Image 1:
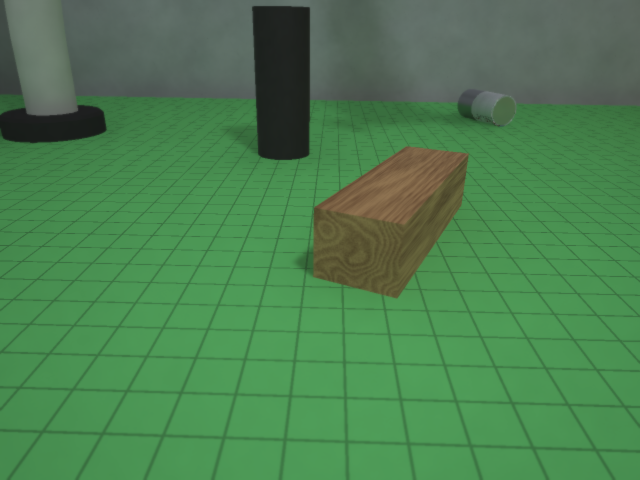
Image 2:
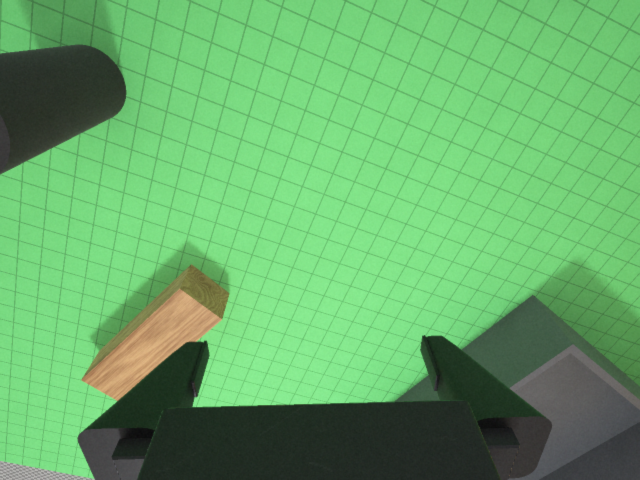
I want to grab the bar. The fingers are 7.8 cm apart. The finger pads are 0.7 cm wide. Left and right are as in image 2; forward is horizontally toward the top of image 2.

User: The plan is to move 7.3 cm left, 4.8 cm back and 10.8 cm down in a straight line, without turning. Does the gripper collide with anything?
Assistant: No.
